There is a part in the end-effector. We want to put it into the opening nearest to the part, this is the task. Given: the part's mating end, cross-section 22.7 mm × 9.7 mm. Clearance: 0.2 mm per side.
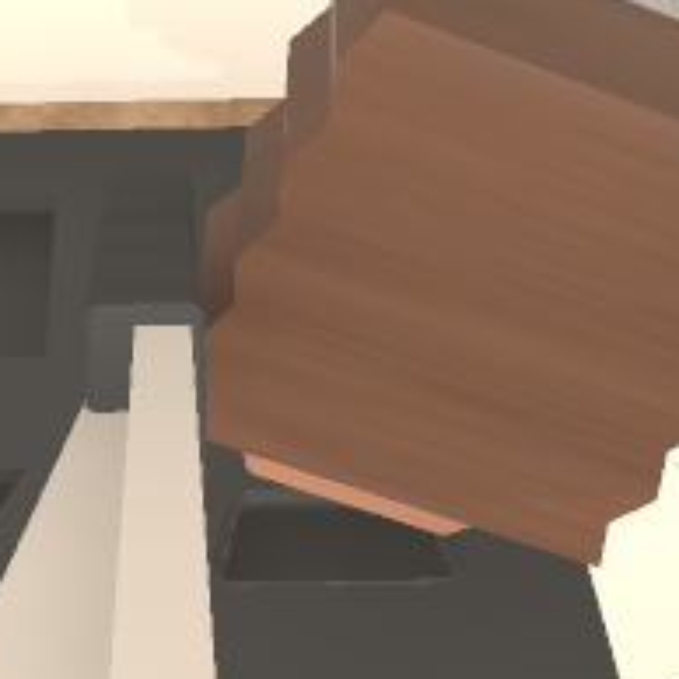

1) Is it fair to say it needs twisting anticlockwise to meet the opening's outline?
Yes
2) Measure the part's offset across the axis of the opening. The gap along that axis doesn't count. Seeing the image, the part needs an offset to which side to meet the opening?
The left
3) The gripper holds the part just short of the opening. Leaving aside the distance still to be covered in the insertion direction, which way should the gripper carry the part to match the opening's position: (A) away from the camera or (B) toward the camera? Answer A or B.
A
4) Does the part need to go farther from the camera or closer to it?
Farther from the camera, by 3 mm.
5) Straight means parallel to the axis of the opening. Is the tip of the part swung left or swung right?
It's swung left.
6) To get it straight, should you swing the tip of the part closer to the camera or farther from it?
farther
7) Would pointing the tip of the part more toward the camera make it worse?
Yes
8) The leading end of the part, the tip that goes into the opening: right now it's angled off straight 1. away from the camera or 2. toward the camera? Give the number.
2
